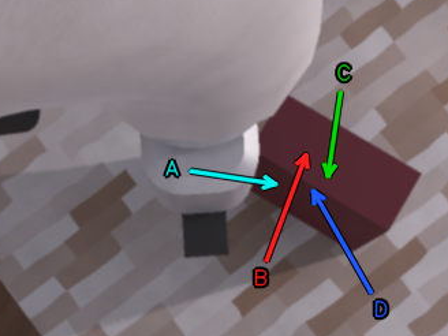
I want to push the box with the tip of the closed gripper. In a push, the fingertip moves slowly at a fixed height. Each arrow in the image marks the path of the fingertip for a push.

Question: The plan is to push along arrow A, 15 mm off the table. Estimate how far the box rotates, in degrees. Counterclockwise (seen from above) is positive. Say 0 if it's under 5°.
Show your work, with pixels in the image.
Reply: The push goes from (191, 171) to (275, 183).
In the image, it goes mostly right.
The center of mass is at (321, 180). Projected to the push's height, it's at (314, 191).
The push's line passes through the center of mass.
Pushing right, through the center of mass, slides it with almost no turn.
Answer: 0
